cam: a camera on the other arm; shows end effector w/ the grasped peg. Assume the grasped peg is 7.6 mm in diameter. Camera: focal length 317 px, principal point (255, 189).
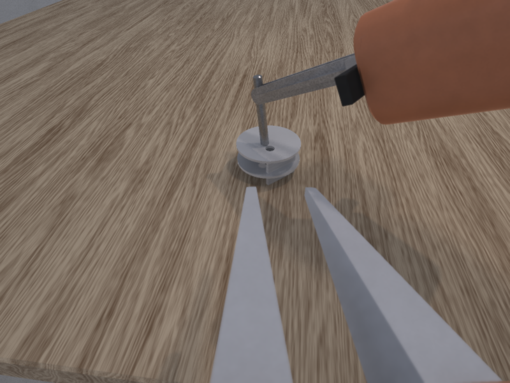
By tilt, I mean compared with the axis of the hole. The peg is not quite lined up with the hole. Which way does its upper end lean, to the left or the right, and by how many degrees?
To the left, 6°
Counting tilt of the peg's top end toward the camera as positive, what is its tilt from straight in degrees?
-8°
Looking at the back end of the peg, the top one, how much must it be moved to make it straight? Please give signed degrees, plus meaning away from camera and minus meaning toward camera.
-8°
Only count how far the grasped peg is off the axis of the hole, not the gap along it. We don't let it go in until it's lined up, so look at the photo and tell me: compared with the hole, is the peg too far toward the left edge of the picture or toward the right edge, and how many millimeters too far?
Toward the left edge, 5 mm
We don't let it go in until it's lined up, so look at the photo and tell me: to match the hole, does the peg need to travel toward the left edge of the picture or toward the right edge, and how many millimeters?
Toward the right edge, 5 mm
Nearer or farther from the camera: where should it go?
nearer
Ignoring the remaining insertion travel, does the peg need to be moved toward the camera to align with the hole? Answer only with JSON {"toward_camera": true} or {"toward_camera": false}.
{"toward_camera": true}
